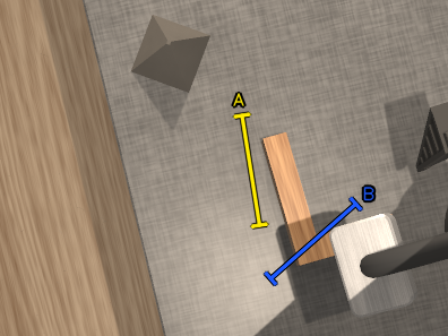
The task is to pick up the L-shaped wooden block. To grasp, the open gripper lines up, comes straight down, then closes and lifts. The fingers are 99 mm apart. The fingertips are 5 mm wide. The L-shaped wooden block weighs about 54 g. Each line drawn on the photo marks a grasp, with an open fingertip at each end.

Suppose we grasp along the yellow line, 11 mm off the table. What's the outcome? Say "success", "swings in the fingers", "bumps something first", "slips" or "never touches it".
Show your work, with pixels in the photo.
Open fingertips: (242, 115) and (259, 225)
Way in: clear.
Between the pads: nothing. They close 11 mm to the side of it.
Answer: never touches it
